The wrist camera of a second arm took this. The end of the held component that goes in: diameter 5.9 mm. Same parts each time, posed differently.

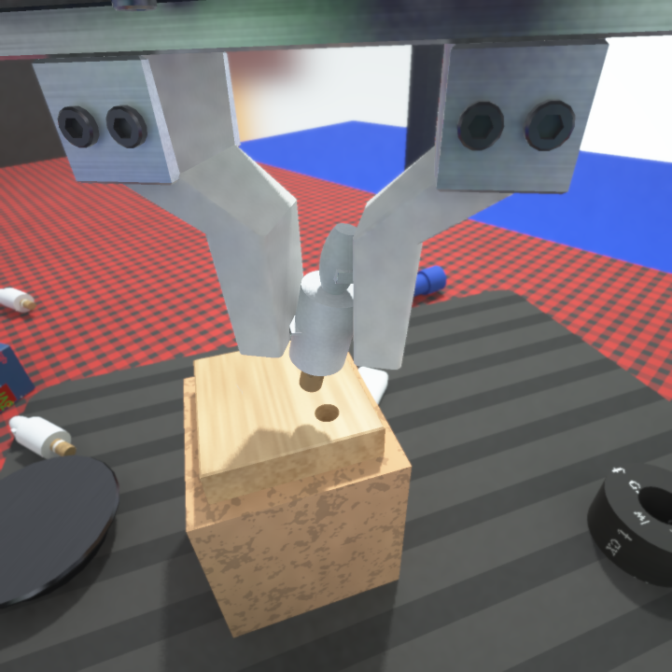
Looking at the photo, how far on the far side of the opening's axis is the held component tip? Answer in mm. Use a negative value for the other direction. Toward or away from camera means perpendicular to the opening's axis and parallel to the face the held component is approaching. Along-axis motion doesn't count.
-0.5
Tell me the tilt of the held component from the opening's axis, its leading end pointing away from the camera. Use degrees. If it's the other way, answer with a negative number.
+6
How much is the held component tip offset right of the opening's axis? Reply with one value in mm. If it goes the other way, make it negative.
-3.8
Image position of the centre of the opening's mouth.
(326,412)
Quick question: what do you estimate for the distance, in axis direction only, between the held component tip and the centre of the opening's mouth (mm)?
11.3 mm

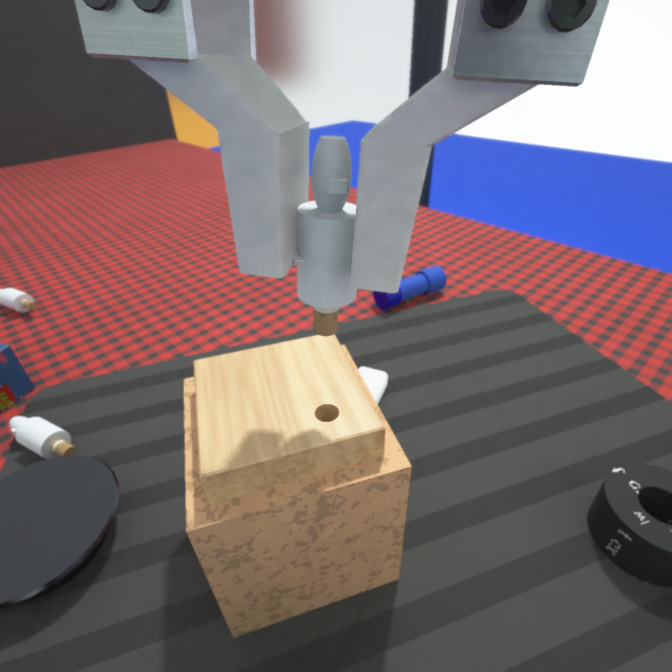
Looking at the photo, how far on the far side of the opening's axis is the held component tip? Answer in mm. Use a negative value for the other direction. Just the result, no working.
+4.2
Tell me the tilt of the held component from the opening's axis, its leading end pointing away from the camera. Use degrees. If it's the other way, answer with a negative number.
-2
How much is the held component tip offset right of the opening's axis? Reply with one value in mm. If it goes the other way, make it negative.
+0.9
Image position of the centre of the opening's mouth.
(326,412)
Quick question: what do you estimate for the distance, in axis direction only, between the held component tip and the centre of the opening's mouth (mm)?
24.5 mm

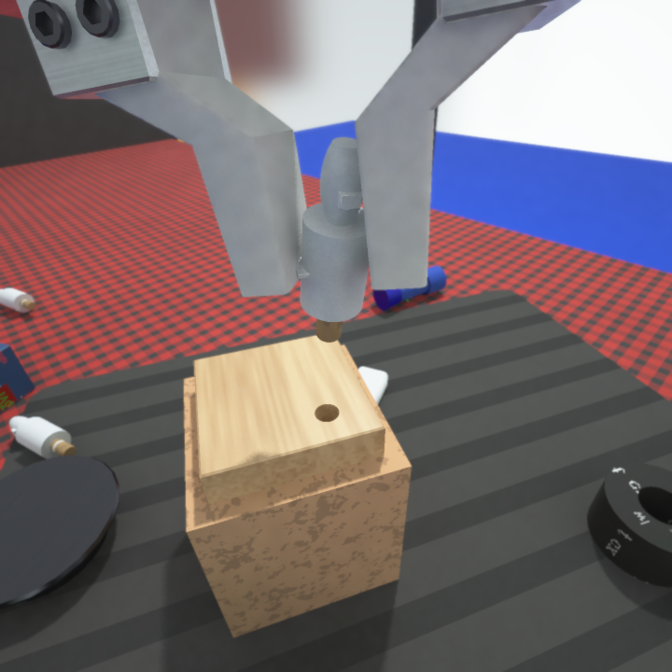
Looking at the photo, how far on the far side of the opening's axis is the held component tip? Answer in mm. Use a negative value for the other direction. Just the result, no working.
-0.6
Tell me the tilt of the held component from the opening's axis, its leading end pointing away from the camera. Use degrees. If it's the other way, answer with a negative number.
+9
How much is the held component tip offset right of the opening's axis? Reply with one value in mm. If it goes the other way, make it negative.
+1.5
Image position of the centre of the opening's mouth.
(326,412)
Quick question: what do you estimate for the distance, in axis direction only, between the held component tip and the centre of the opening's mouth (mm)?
26.6 mm

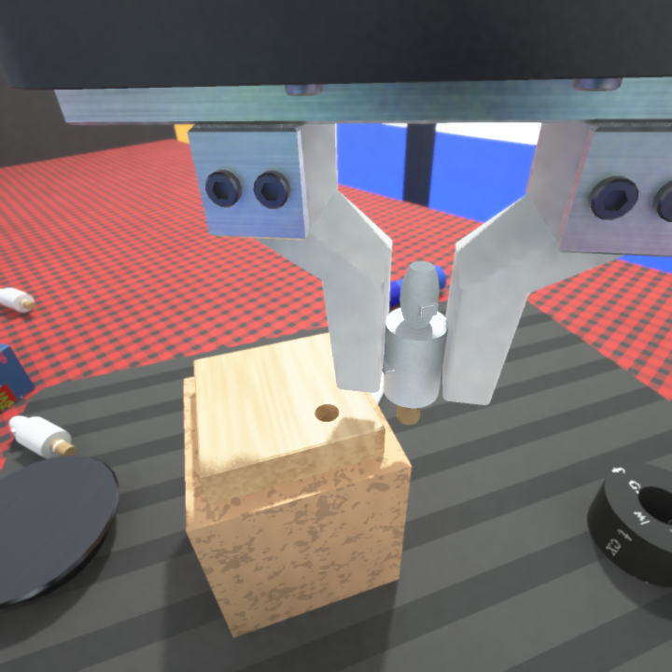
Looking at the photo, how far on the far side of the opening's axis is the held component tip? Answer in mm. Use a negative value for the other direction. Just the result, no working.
-2.2
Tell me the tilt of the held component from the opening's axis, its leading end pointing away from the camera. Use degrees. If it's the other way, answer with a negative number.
0
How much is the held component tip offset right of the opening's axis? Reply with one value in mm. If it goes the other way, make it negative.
+21.5
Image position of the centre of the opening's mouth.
(326,412)
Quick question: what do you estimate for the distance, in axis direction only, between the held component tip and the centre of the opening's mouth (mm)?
1.6 mm

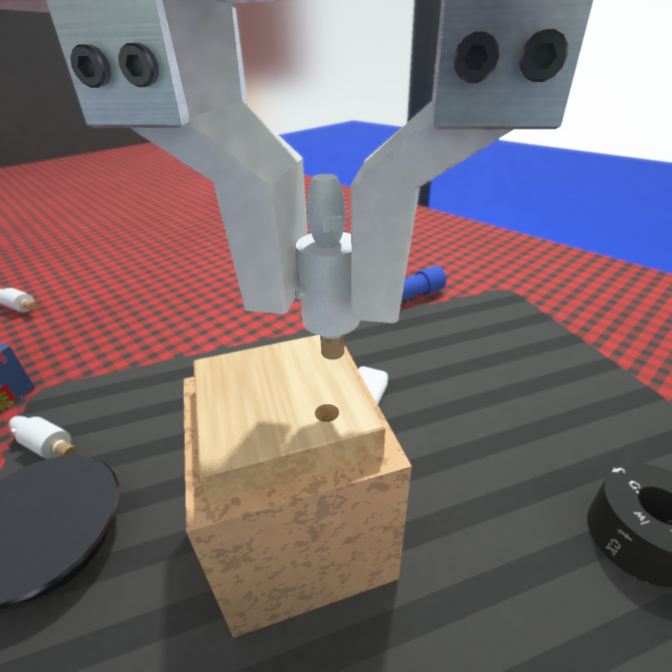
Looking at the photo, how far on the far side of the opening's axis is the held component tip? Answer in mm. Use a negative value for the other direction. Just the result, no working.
+3.6
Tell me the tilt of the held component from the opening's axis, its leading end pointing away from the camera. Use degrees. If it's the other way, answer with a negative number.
0
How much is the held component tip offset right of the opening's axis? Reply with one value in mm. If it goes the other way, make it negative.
+2.4
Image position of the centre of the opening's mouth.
(326,412)
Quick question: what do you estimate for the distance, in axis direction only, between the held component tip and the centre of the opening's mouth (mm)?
17.6 mm

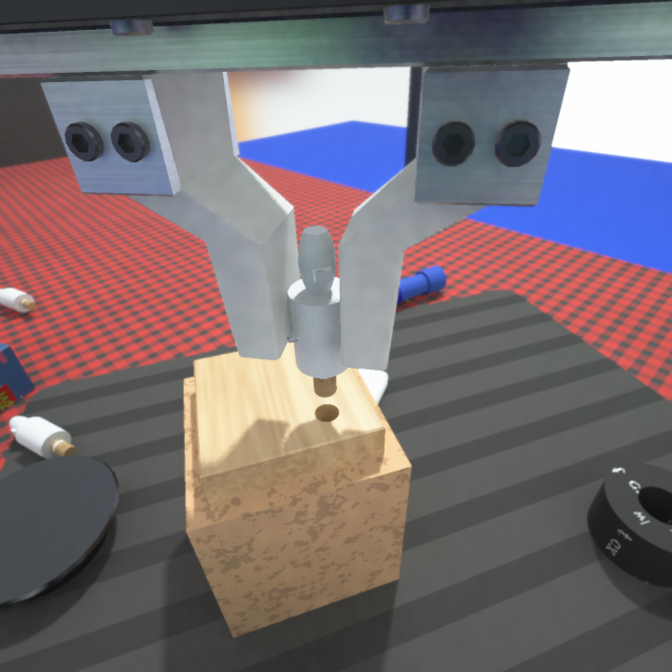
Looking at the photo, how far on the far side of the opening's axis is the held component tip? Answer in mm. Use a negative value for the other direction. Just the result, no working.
0.0
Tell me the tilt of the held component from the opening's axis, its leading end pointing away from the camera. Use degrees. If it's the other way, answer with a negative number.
0
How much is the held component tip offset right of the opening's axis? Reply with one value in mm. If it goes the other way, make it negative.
0.0
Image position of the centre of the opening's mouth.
(326,412)
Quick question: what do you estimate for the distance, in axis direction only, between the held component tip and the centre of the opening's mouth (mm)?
8.4 mm

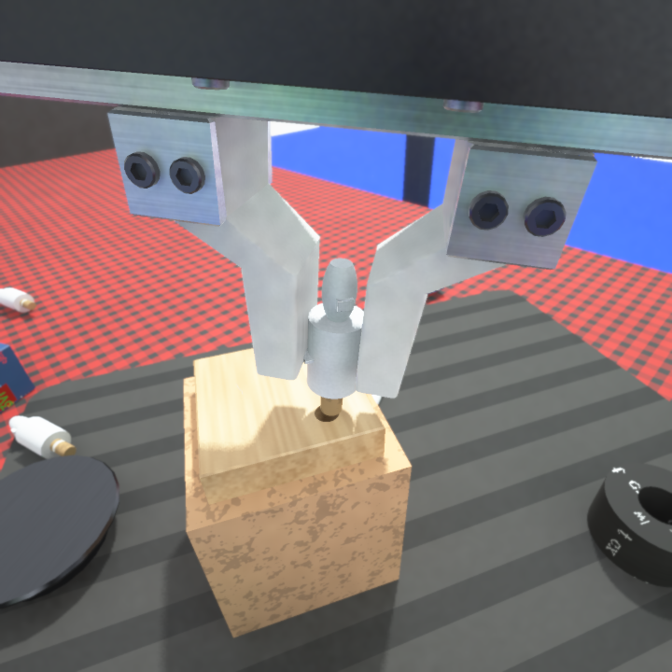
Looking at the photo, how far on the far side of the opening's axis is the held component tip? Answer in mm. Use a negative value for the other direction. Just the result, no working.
+0.9
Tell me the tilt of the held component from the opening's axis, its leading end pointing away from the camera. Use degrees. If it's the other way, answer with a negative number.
0
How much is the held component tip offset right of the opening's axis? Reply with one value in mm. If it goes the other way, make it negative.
+1.2
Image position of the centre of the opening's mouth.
(326,412)
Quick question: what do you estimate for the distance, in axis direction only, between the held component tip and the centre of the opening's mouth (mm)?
0.6 mm

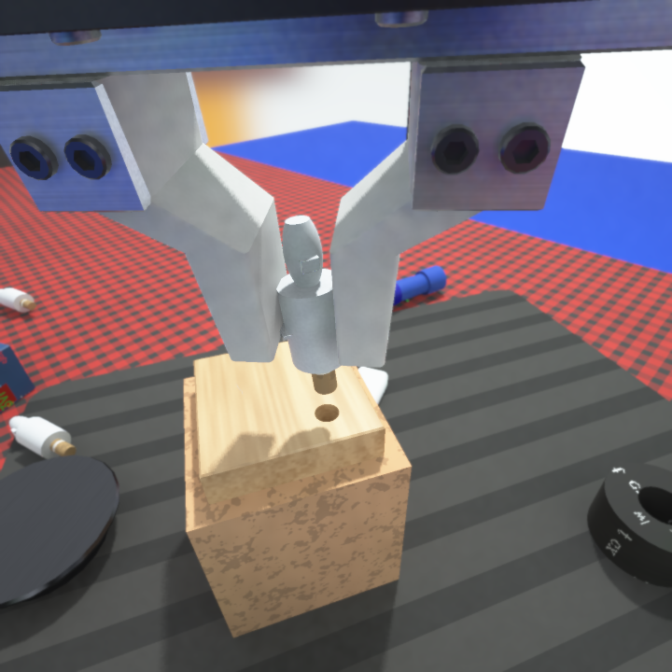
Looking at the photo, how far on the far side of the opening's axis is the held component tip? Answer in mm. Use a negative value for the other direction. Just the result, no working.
-2.0
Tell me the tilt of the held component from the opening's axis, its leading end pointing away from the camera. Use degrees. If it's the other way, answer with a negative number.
-1
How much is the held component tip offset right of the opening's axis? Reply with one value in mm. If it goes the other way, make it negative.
+0.1
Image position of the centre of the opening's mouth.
(326,412)
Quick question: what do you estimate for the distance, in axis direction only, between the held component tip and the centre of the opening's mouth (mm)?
11.2 mm
